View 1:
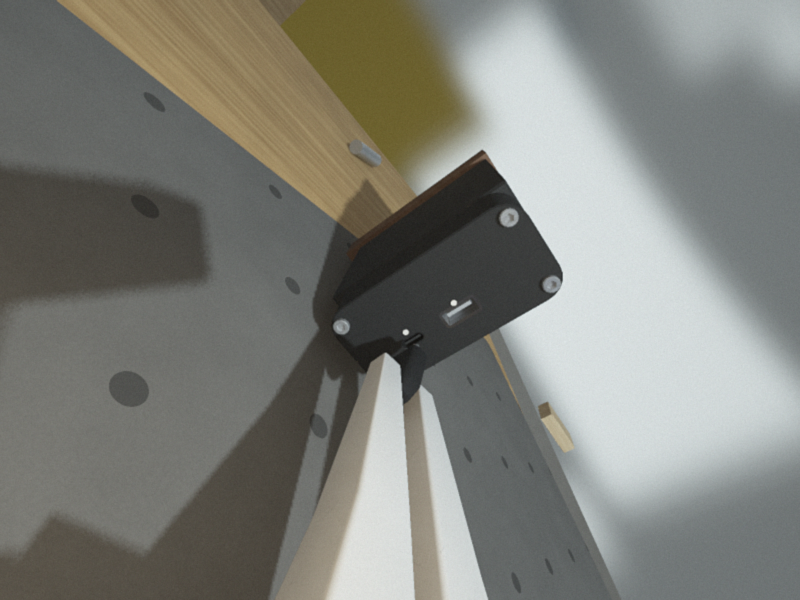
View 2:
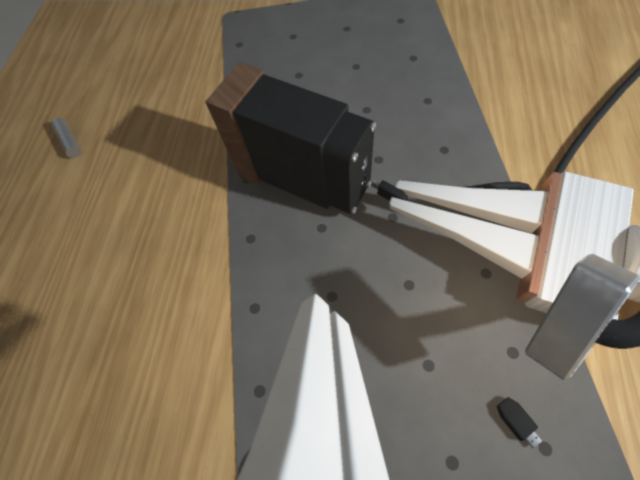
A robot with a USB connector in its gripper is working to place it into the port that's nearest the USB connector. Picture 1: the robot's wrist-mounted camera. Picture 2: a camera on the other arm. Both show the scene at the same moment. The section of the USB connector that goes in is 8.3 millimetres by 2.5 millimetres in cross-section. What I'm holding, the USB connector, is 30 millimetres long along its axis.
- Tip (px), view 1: (409, 350)
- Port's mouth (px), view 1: (412, 340)
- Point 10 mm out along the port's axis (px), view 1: (411, 355)
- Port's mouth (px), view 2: (364, 179)
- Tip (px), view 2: (371, 182)
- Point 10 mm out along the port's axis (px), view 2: (376, 183)
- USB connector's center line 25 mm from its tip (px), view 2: (400, 198)
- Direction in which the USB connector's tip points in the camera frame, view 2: [-0.83, -0.50, 0.23]
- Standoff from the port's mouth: 6.5 mm
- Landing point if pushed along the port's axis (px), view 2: (364, 179)
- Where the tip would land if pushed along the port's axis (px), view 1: (410, 341)

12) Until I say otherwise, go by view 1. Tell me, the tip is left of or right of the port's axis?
Left

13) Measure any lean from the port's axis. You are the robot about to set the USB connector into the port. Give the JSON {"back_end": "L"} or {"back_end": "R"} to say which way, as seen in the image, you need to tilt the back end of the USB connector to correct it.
{"back_end": "R"}

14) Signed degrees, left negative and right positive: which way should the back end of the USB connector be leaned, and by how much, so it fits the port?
+6°

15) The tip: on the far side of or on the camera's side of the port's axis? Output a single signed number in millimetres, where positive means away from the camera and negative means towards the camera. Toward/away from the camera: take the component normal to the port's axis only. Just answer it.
0.5

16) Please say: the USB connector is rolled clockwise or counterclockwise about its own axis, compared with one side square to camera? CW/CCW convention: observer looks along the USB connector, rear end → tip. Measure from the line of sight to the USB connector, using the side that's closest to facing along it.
Clockwise

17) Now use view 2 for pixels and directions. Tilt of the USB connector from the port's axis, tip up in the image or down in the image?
Up

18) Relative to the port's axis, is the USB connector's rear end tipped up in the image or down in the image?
Down
